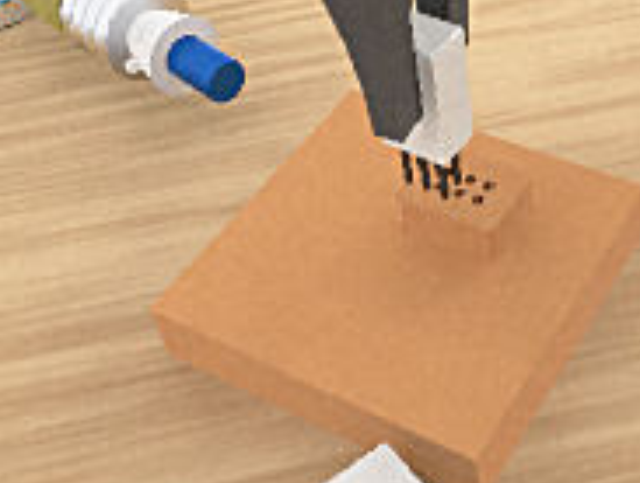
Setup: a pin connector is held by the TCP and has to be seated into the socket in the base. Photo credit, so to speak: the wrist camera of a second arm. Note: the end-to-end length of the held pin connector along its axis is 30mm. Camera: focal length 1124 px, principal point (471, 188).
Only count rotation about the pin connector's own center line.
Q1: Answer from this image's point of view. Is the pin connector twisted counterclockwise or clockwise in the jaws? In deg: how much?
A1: 8° clockwise
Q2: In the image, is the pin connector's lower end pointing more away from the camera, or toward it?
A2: Away
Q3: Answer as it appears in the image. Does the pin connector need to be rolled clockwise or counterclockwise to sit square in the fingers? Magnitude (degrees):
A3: 8° counterclockwise
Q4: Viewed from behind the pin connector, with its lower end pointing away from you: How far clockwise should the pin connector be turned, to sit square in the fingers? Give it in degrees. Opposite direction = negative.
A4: -8
